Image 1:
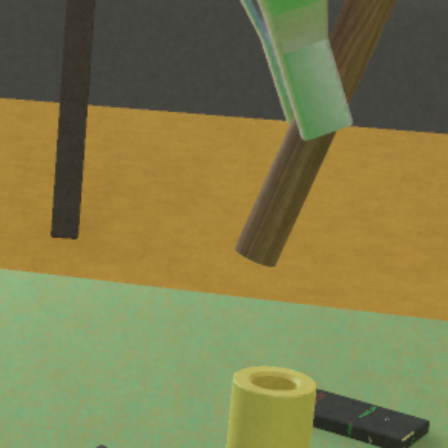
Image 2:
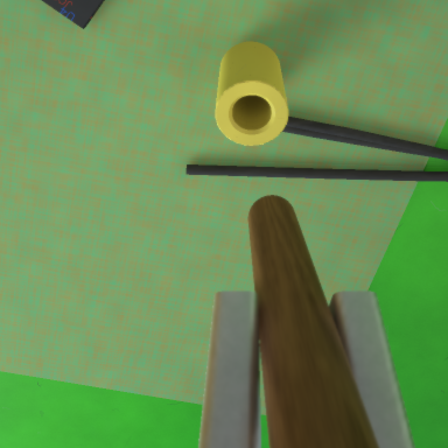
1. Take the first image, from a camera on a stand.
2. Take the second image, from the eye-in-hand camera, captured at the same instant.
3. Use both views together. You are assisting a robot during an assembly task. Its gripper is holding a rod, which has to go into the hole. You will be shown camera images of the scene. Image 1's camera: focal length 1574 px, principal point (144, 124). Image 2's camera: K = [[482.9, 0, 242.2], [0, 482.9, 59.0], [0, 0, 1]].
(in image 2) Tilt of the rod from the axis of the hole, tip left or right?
left
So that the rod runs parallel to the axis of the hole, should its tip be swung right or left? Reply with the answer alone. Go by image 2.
right
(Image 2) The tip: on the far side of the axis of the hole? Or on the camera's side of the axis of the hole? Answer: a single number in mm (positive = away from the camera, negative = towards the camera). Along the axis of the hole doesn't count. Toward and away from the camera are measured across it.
12.1
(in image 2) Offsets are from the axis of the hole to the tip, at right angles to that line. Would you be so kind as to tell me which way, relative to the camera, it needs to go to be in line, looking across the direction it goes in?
Toward the camera
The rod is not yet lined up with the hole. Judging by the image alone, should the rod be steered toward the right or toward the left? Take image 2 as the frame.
Toward the left
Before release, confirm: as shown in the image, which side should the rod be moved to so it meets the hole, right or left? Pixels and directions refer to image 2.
Left
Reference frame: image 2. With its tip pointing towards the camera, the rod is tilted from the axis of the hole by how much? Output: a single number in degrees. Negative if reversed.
-18
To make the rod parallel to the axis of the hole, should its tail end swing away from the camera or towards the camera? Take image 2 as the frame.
away
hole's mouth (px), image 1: (274, 380)
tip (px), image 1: (254, 256)
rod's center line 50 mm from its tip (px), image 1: (318, 116)
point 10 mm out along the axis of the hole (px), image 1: (277, 352)
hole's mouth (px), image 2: (251, 114)
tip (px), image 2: (271, 218)
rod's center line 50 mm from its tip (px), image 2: (293, 315)
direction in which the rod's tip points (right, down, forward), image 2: [-0.03, -0.06, 1.00]
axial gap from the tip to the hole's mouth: 44.1 mm
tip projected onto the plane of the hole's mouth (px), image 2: (265, 141)
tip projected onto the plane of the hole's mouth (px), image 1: (242, 385)
